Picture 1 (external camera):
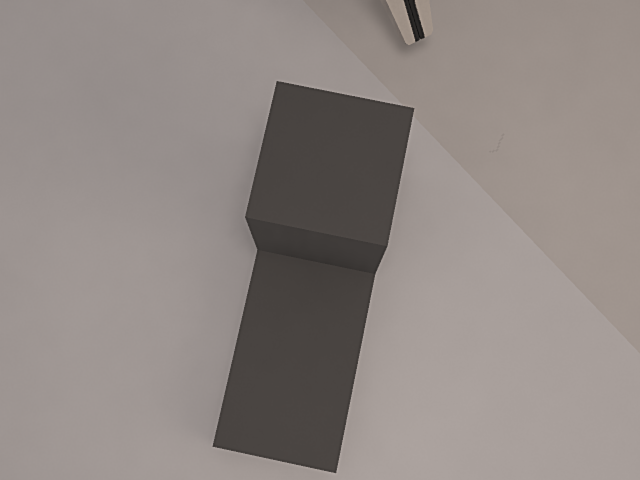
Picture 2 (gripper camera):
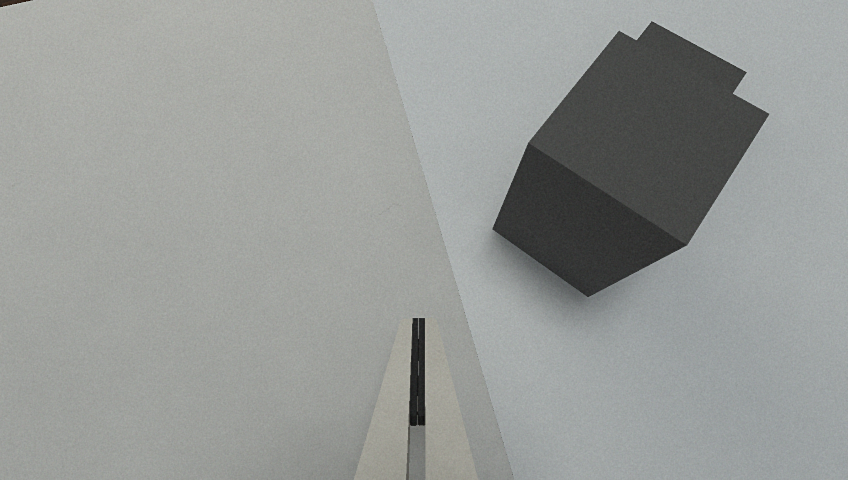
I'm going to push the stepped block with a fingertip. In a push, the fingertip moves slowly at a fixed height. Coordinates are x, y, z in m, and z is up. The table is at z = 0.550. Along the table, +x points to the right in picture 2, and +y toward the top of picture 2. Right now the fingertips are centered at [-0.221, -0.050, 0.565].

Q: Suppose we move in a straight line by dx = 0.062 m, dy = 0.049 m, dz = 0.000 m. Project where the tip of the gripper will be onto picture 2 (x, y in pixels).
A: [583, 191]

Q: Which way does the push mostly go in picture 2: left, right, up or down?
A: right

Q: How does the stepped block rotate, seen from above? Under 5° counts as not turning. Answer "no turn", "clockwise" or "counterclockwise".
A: no turn

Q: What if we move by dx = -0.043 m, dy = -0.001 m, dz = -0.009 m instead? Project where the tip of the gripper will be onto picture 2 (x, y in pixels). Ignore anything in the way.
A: [300, 330]
